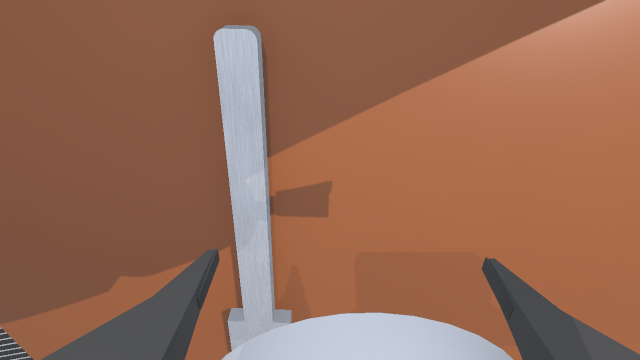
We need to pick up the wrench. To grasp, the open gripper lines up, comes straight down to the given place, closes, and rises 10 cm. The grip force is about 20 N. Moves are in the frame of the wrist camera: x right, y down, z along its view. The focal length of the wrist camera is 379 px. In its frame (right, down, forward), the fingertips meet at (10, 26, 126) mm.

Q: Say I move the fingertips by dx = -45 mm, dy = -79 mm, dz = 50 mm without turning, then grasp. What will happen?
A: It swings in the fingers, since they grip too far from its center of mass.

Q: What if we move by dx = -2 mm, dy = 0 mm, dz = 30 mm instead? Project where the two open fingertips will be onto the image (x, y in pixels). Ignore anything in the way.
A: (234, 240) and (448, 247)

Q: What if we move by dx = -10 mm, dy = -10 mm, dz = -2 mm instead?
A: (186, 225) and (453, 234)

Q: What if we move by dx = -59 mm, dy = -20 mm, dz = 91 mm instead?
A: (158, 188) and (311, 193)

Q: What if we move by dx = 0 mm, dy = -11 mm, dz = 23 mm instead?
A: (234, 215) and (457, 222)

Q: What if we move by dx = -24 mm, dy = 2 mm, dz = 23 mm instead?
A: (172, 248) and (395, 256)
